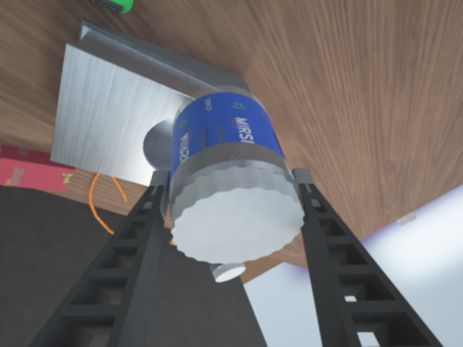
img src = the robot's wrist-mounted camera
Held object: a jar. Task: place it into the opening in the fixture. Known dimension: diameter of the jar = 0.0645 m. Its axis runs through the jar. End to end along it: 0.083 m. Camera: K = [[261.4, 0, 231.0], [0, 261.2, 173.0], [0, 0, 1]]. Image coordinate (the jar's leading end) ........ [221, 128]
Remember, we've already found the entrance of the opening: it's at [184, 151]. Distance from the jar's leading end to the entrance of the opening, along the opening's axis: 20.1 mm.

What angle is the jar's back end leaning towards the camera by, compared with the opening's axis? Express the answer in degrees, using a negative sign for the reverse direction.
-0.2
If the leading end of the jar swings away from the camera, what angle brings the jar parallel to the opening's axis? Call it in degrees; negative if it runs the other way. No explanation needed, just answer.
0.2
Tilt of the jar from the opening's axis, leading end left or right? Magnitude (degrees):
0.6 deg left
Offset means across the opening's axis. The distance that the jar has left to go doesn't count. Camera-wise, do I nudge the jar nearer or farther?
farther
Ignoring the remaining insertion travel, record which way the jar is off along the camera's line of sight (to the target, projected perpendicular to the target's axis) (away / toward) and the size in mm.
Toward, 35.0 mm
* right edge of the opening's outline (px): [224, 149]
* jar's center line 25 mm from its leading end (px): [225, 151]
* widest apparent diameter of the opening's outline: 82 px
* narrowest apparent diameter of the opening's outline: 62 px
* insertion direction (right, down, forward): [-0.12, -0.70, 0.71]
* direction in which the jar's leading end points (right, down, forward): [-0.13, -0.70, 0.70]
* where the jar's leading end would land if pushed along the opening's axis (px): [218, 112]
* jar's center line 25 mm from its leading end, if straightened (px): [224, 151]
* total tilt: 0.6 deg
